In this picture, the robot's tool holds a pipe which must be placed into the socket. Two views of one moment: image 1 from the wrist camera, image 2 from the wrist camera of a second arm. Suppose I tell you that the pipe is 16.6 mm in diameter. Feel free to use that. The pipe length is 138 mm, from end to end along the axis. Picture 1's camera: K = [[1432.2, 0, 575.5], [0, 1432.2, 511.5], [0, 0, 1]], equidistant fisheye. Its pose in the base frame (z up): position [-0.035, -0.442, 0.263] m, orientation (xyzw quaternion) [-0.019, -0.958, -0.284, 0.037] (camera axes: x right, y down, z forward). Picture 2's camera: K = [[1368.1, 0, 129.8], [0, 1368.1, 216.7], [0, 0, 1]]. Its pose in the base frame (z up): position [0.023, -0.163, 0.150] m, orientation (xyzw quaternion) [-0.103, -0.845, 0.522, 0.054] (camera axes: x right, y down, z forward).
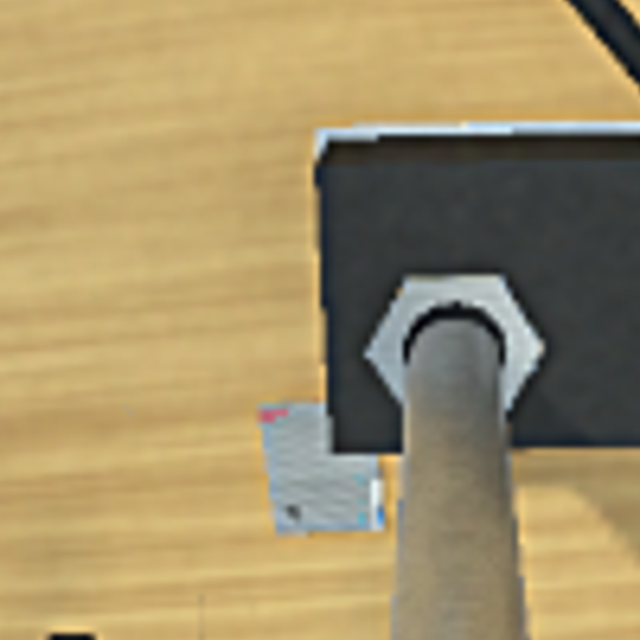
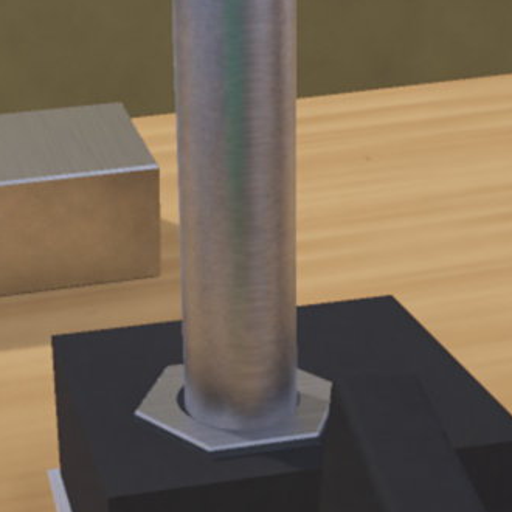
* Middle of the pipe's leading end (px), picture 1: (454, 363)
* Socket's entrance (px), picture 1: (455, 351)
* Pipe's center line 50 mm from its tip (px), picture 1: (456, 477)
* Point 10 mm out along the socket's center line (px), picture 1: (455, 370)
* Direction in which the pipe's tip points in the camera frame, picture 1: [-0.08, -0.43, 0.90]
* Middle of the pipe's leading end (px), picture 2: (240, 402)
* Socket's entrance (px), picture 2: (238, 397)
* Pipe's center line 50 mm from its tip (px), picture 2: (235, 75)
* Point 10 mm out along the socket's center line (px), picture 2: (237, 336)
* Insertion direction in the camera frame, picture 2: [0.04, 0.94, 0.33]
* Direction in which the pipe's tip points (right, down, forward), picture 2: [0.04, 0.94, 0.33]
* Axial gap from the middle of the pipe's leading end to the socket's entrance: 0.2 mm
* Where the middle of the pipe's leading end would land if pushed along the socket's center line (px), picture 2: (240, 403)
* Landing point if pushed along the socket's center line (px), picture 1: (454, 362)
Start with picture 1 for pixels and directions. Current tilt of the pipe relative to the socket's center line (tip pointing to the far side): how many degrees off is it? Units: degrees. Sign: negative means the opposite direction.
0
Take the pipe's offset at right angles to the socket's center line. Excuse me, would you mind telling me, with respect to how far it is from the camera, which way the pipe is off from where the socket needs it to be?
Too far from the camera
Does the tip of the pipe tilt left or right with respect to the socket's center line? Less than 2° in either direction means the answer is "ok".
ok
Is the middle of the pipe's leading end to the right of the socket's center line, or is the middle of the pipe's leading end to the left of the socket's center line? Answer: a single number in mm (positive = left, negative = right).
+0.2
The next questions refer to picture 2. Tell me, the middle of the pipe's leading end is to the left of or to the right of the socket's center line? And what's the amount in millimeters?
Right, 0.4 mm
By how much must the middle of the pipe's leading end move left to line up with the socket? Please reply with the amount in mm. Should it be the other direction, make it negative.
+0.4
